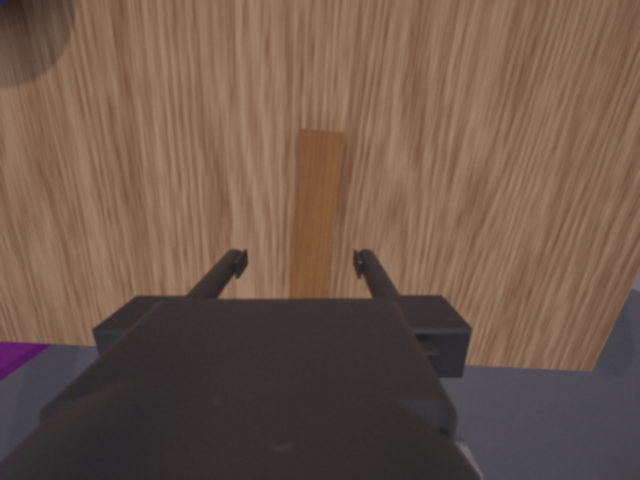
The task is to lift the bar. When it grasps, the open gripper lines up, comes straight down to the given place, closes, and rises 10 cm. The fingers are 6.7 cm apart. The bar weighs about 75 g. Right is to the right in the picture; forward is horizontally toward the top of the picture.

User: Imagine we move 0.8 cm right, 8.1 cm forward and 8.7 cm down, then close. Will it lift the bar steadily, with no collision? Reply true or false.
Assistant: true

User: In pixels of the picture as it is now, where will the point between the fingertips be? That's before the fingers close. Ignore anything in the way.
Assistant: (313, 132)

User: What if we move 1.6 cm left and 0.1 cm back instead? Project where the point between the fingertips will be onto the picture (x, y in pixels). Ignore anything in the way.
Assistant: (275, 257)

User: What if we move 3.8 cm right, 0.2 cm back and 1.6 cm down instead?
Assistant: (357, 250)
